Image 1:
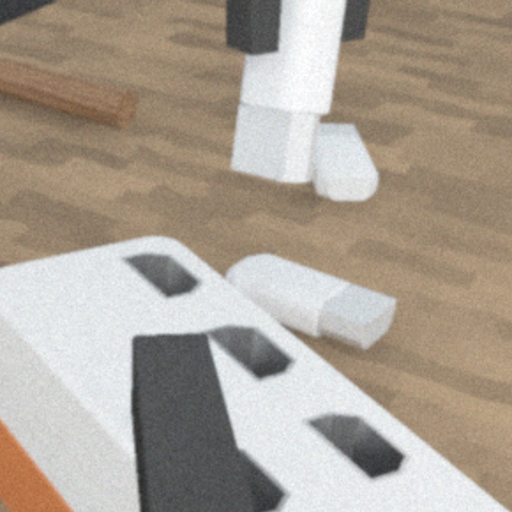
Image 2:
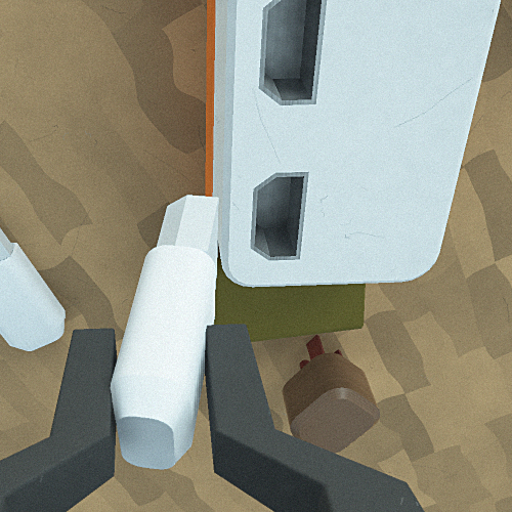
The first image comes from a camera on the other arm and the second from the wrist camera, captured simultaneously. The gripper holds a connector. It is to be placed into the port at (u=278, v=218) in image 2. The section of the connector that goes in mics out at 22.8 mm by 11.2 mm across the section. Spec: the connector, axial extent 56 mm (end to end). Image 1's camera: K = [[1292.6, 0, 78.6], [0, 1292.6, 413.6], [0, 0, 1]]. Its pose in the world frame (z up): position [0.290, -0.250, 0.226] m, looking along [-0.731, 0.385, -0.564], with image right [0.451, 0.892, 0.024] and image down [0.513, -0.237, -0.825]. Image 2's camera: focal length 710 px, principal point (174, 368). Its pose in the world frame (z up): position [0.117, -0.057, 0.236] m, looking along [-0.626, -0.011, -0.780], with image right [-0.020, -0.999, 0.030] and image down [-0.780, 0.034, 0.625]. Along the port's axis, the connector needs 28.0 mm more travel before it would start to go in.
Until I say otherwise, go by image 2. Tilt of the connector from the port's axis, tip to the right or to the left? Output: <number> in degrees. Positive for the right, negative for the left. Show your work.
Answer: Tip at (193, 234)
50 mm back along its center line: (152, 416)
If it were straight, that would be at (208, 373)
The difference has a component of 68.8 px to the left
At about 5.54 px/mm, that's 68.8 / 5.54 = 12.4 mm
Its back end leans asin(12.4 / 50) = 14° that way, so its tip points to the right
So: 14
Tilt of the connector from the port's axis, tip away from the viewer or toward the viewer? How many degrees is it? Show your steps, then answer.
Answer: Tip at (193, 234)
50 mm back along its center line: (152, 416)
If it were straight, that would be at (208, 373)
The difference has a component of 39.4 px away from the viewer
At about 4.29 px/mm, that's 39.4 / 4.29 = 9.2 mm
Its back end leans asin(9.2 / 50) = 11° that way, so its tip points toward the viewer
So: 11° toward
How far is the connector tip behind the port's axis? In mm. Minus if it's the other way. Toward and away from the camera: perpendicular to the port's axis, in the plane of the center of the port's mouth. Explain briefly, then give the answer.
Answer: Image 2: tip at (193, 234), port at (278, 218)
Image 1: tip at (274, 176), port at (164, 273)
Let g be the gap along the axis, d the offset away from image 2's camera, and s the offset to the right in image 2
s ≈ -21.0 mm
In image 2 it looks -2.7 mm out along the axis: 0.48 g + 0.87 d + 0.1 s = -2.7
In image 1 it looks 26.4 mm out along the axis: 0.88 g + 0.33 d - 0.33 s = 26.4
Solving: g = 28.2 mm, d = -16.3 mm
So: -16.3
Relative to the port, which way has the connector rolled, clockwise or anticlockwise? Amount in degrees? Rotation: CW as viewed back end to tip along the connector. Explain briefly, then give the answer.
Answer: Across its tip, its midline runs from (169, 232) to (217, 237)
Matched to the port, that would run from (169, 232) to (217, 237)
So it's rolled about 0°
So: 0°
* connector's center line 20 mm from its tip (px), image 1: (285, 96)
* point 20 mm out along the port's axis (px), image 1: (169, 204)
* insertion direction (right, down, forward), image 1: [-0.02, 0.83, 0.56]
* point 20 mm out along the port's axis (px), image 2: (289, 255)
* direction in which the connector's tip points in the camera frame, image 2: [0.17, -0.78, 0.60]
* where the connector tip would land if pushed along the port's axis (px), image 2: (187, 183)
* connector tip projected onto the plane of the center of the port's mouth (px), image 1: (262, 273)
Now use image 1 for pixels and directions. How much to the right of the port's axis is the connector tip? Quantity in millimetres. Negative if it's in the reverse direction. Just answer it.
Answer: 26.0
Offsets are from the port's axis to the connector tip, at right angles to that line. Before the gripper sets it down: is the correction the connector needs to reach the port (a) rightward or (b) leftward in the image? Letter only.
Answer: b
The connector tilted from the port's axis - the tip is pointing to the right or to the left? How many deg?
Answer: 2° left
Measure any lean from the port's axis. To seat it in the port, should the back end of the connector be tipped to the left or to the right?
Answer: left
